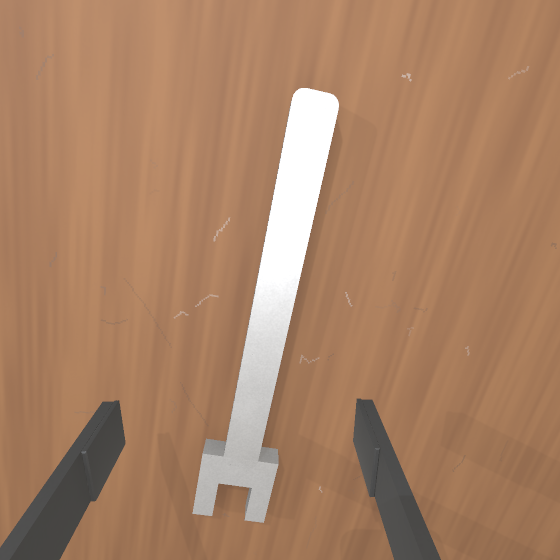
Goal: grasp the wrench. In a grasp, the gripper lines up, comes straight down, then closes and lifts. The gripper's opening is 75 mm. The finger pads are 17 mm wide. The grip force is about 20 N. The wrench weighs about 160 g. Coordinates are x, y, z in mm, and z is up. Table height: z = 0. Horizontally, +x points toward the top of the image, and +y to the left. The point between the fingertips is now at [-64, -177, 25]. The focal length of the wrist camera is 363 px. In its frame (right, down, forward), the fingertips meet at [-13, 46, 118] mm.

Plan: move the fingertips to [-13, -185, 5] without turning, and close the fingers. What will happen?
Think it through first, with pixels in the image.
Open fingertips: [150, 252] and [375, 253]
Their height above the table: 5 mm
Way in: clear.
The fingers overlap it by 3 mm from their tips.
Width at the pads: 15 mm
Once gripped, the pads press on it head-on.
Weight: about 160 g
Center of mass: [261, 358], 41 mm horizontally from the middle of where it's gripped
The pads can hold that.
Answer: It's held firmly, and lifts cleanly.
